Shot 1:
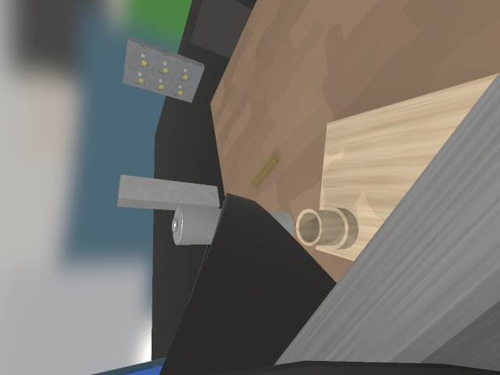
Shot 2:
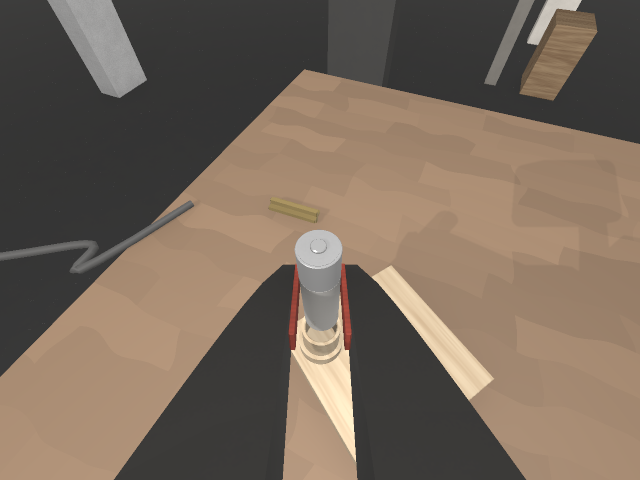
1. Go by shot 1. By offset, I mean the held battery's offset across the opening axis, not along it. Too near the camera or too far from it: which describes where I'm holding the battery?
Too near the camera.
